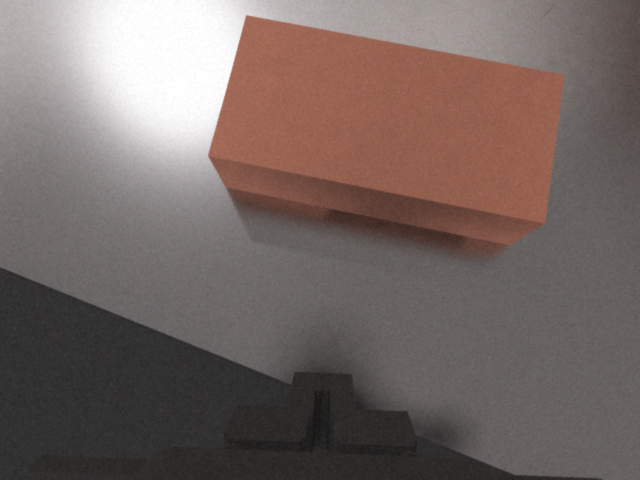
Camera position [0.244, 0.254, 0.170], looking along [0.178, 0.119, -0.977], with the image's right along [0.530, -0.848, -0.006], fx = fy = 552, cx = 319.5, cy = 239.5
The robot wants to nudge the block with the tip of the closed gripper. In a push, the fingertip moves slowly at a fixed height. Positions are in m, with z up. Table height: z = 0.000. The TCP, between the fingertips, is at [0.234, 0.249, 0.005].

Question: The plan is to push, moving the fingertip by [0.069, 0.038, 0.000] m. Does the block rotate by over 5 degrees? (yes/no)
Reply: yes

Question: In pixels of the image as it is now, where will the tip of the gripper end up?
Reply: [337, 143]

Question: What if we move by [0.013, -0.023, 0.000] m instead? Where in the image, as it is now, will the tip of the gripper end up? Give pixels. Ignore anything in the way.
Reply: [414, 402]

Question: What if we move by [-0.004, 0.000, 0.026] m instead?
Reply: [312, 422]
